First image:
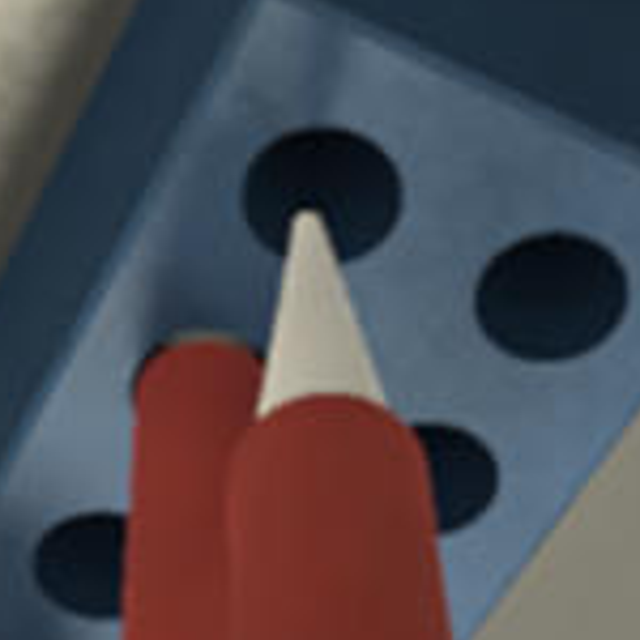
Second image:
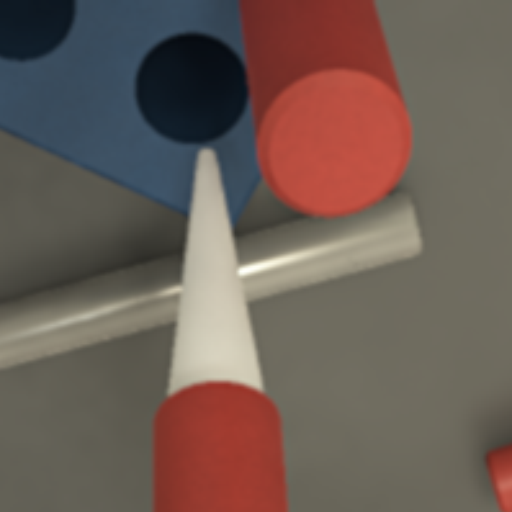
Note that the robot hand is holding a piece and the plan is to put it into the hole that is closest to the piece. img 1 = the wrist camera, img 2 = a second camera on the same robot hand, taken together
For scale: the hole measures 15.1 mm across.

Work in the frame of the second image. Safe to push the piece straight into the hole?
No. Swing the piece's rear end 9.5 degrees closer to the camera, pivoting on its tip. Shift the piece 3.9 mm closer to the camera. Then guide it straight in.
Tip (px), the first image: (307, 224)
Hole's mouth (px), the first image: (322, 198)
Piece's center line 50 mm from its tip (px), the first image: (330, 502)
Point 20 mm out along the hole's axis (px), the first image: (329, 320)
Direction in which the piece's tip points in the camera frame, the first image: [-0.06, -0.52, 0.85]
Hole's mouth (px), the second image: (192, 90)
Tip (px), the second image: (206, 156)
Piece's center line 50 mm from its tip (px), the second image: (218, 447)
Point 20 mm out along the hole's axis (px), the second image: (196, 162)
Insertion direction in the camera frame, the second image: [-0.05, -0.70, 0.71]
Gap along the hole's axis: 10.7 mm
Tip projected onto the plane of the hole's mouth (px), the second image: (204, 118)
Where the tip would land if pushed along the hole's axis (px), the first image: (305, 161)
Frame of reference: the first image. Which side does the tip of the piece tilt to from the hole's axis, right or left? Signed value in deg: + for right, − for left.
-0.8
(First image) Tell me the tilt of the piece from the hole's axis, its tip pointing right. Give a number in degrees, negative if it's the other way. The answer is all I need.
-0.8
